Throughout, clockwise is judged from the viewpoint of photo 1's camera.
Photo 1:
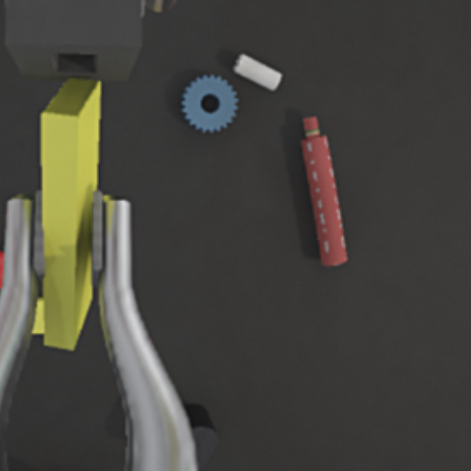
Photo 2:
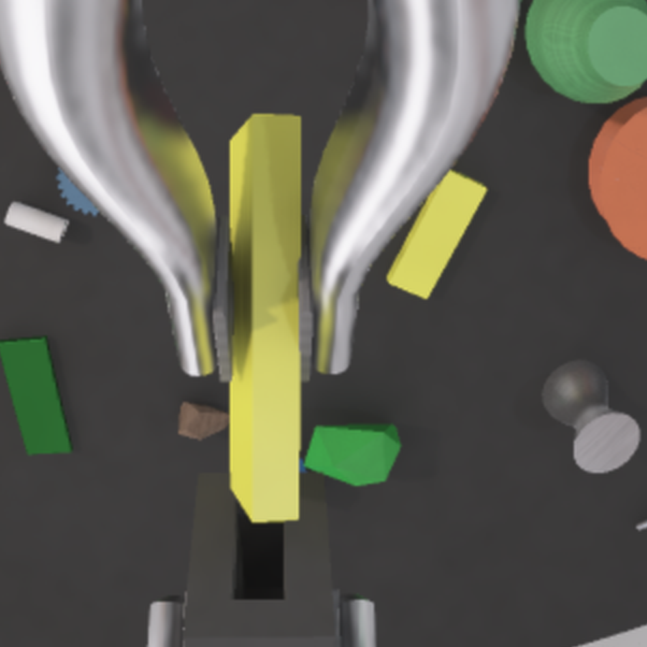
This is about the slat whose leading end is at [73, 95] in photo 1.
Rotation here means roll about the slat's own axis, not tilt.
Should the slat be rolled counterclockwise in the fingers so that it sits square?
Yes
